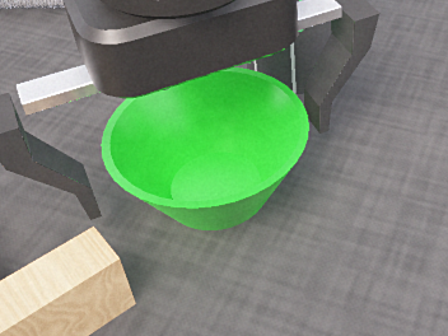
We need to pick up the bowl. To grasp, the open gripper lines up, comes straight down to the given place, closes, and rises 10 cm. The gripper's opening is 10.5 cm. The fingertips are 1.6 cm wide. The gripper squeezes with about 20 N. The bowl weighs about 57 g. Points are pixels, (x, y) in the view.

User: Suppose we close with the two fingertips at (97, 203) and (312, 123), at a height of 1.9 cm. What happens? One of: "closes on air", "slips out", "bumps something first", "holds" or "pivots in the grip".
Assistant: holds
